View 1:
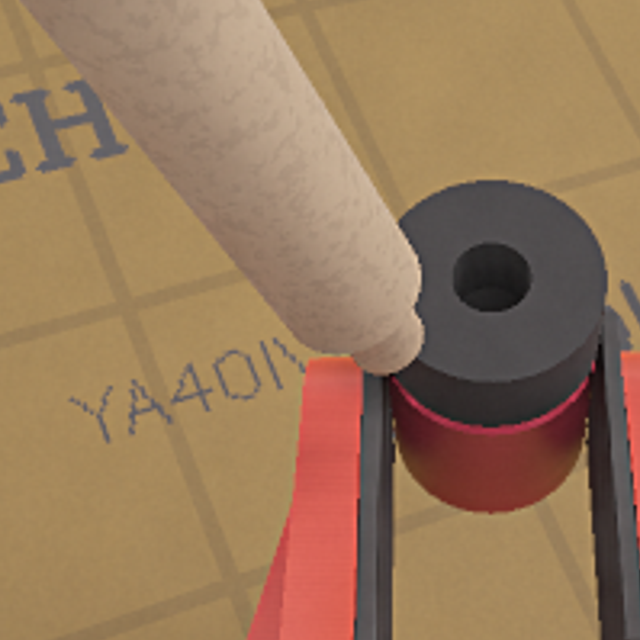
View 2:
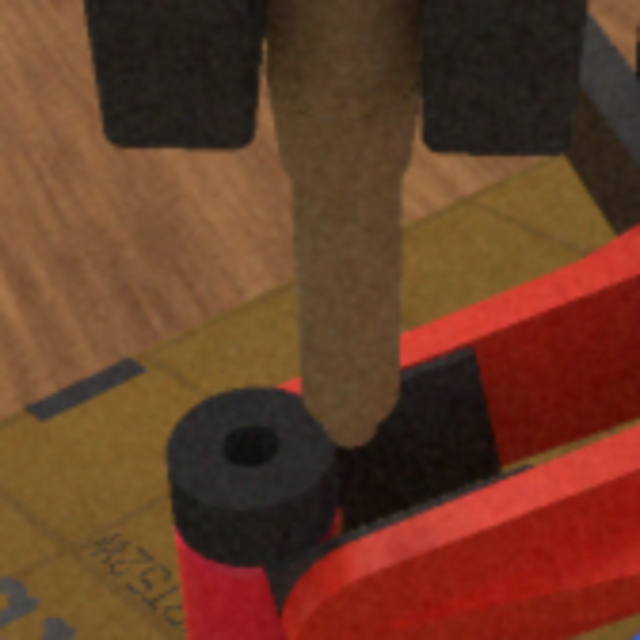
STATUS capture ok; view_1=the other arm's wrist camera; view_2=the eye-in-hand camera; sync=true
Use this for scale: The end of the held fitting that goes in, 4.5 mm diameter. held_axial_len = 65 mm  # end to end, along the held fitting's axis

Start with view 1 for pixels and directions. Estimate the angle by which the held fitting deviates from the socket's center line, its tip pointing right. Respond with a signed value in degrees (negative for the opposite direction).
+16
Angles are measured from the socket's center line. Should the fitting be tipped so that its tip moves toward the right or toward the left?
Its tip should move toward the left.
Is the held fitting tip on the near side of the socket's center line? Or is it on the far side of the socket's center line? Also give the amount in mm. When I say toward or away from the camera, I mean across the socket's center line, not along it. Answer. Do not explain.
Near side, 7.3 mm
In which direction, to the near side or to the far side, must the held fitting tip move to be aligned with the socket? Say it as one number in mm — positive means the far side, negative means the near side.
+7.3
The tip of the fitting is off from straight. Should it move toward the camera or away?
away
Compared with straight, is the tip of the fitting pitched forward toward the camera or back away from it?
The tip is pitched forward toward the camera.
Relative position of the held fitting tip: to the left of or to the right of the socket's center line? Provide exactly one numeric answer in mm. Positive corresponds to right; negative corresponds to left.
-6.4
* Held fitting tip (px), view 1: (388, 341)
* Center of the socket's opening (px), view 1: (491, 277)
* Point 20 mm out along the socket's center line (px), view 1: (493, 81)
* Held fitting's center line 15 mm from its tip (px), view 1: (283, 194)
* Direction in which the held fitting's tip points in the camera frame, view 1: [0.29, 0.45, 0.84]
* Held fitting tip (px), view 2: (350, 424)
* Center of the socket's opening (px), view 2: (250, 445)
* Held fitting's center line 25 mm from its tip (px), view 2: (347, 253)
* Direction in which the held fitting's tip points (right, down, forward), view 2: [-0.02, 0.69, 0.72]
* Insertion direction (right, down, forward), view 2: [0.02, 0.87, 0.49]
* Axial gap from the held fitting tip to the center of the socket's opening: 5.8 mm
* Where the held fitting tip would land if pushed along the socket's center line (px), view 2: (353, 474)
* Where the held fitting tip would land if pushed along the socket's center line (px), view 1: (393, 385)
